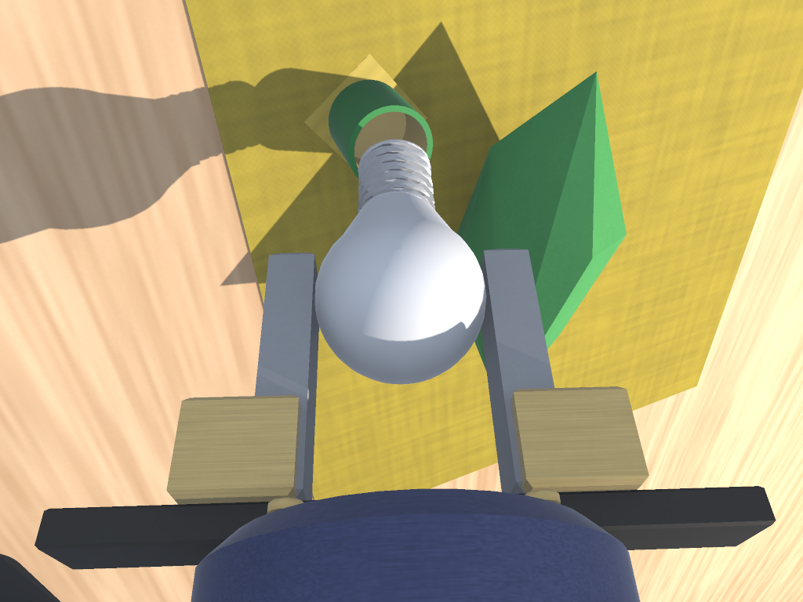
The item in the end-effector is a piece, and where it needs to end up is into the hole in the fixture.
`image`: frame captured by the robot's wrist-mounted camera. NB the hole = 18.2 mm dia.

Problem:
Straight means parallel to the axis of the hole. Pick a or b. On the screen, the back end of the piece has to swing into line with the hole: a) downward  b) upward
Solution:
b

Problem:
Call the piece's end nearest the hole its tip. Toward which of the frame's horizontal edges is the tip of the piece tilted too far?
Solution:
Toward the top edge

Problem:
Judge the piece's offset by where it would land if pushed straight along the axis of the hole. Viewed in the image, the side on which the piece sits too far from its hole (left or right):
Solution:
Left

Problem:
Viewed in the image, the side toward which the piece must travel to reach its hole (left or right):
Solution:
Right

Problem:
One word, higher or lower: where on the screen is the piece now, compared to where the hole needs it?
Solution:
lower

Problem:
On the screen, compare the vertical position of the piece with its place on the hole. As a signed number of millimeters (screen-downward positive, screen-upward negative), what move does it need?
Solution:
-0.9 mm

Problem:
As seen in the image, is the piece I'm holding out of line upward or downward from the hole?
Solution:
downward

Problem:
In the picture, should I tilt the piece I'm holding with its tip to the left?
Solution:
Yes

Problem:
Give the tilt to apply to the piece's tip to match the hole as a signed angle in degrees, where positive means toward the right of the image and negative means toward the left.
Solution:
-14°

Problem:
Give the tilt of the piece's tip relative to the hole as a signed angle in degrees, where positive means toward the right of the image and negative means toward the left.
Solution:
+14°
